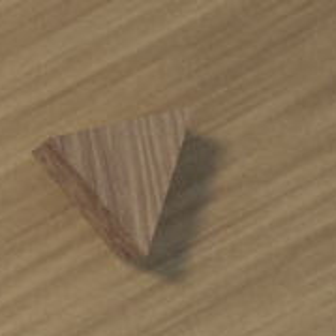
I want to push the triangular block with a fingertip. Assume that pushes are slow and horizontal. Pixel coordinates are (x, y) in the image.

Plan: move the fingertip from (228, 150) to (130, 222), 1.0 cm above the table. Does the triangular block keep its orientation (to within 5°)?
No
